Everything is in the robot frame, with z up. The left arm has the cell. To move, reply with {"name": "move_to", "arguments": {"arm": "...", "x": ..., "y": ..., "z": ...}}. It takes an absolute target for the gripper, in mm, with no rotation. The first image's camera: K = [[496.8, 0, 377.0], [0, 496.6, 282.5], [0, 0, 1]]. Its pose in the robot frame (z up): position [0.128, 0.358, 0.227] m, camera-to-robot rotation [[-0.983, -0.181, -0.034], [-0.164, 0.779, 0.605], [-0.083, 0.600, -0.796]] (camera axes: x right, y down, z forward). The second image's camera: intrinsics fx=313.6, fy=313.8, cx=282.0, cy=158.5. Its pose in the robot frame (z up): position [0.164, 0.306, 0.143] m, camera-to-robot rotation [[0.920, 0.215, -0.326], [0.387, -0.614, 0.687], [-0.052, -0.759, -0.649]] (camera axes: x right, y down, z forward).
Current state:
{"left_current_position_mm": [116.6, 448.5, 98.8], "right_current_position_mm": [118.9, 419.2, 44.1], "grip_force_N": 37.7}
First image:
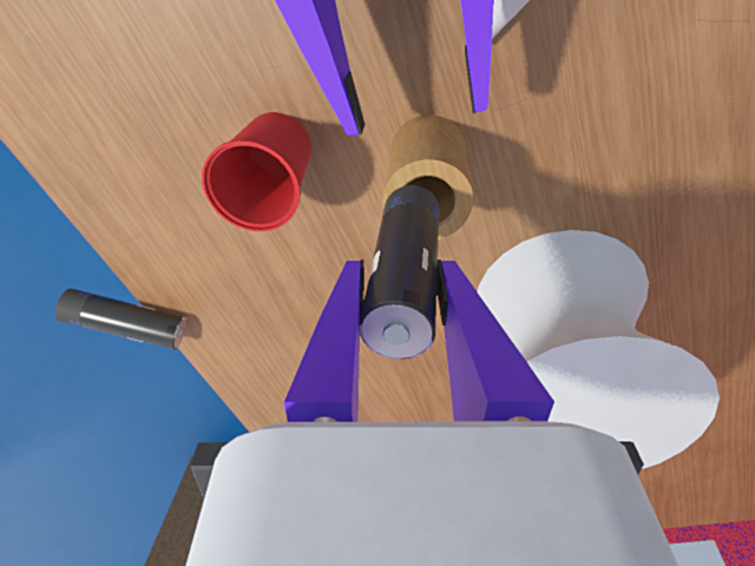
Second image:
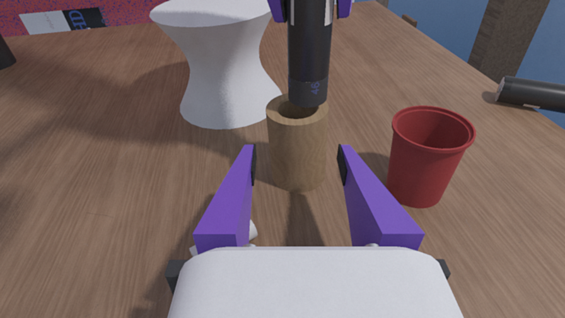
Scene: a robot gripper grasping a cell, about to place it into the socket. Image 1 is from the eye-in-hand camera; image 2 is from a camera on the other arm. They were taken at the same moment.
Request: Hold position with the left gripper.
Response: {"name": "move_to", "arguments": {"arm": "left", "x": 116.6, "y": 448.5, "z": 98.8}}
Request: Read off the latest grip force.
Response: 37.7 N
